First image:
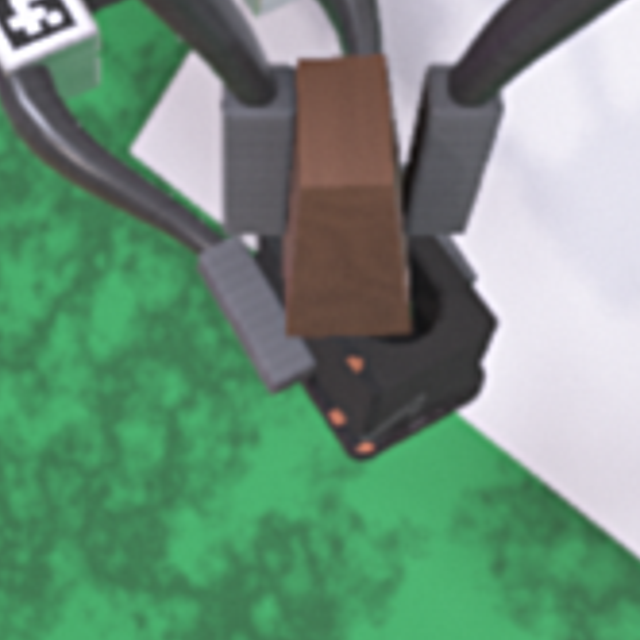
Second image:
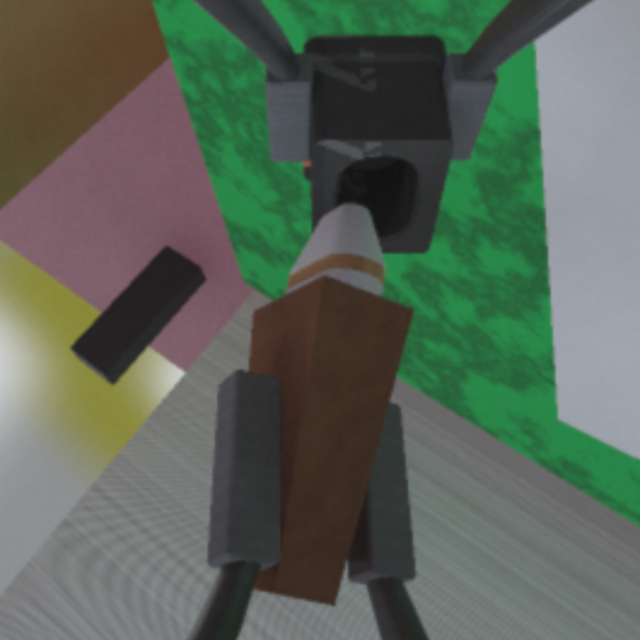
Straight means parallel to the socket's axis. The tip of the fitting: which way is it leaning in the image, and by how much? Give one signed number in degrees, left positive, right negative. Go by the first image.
-2°

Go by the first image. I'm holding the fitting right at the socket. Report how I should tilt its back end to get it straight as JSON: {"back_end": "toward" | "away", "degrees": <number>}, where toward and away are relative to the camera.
{"back_end": "away", "degrees": 14}

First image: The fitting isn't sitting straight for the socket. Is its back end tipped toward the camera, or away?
Toward

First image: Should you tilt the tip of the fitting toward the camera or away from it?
toward

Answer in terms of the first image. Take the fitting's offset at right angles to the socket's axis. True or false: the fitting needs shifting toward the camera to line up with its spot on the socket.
False

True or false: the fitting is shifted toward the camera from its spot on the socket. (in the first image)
True

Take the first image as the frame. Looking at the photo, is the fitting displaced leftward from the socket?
Yes

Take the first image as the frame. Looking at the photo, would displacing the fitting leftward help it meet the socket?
No

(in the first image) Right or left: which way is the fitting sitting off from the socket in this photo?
left

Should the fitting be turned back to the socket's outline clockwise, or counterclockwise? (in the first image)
counterclockwise

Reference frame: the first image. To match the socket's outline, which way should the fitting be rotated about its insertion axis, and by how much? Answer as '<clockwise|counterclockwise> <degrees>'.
counterclockwise 30
